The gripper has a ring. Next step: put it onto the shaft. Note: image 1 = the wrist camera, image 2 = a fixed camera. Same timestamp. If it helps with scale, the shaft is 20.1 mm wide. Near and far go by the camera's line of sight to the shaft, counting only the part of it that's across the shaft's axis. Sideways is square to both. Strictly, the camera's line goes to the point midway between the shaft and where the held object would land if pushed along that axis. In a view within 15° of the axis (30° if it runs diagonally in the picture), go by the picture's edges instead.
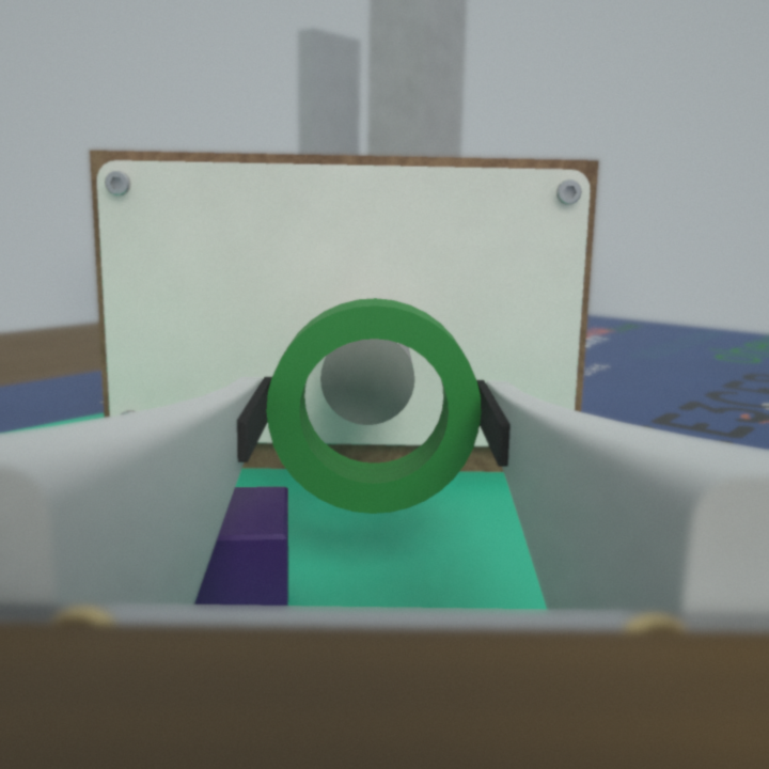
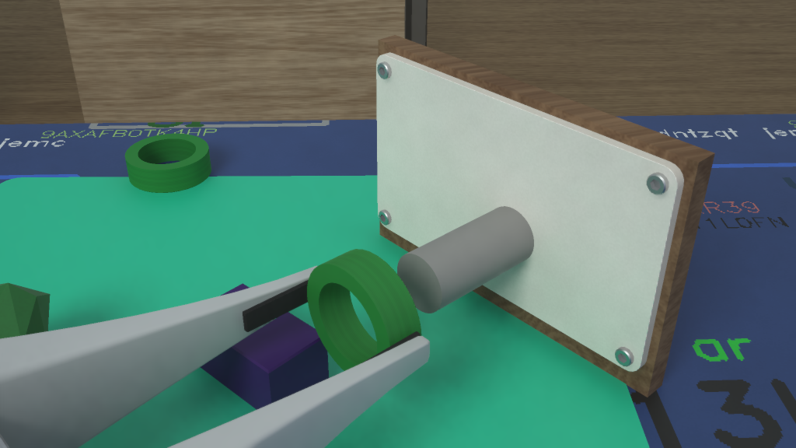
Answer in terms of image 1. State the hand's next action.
It's lined up and straight, so guide it straight on.
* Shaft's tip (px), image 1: (367, 379)
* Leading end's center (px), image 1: (374, 397)
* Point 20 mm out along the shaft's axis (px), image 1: (366, 402)
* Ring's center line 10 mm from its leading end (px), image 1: (374, 410)
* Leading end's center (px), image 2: (378, 308)
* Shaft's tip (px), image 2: (418, 283)
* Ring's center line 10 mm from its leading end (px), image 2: (351, 322)
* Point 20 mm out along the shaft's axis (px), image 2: (369, 310)
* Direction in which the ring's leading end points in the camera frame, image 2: [0.74, -0.35, 0.58]
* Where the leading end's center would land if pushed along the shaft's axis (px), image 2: (422, 284)
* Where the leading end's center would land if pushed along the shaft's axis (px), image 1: (374, 377)
